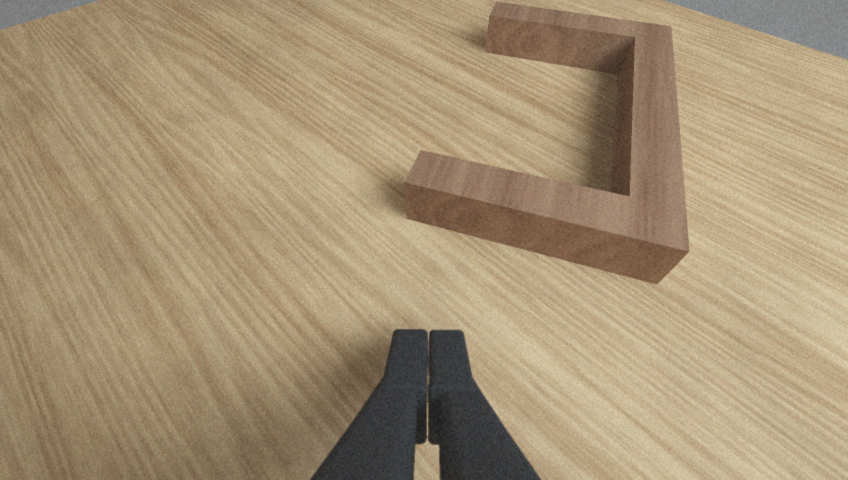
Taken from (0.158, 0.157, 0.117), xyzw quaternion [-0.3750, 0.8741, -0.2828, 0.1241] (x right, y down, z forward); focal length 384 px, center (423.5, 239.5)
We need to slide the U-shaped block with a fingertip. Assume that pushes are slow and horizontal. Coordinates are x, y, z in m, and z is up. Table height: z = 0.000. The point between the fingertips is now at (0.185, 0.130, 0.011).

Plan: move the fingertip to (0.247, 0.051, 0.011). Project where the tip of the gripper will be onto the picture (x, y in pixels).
(460, 127)

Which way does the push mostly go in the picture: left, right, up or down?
up

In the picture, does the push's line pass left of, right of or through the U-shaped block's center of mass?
Left of it

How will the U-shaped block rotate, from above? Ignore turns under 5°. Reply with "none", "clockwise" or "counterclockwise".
clockwise

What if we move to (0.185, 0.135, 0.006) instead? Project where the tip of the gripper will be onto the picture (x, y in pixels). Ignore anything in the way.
(416, 367)

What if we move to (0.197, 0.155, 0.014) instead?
(326, 378)

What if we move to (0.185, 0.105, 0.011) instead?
(486, 297)
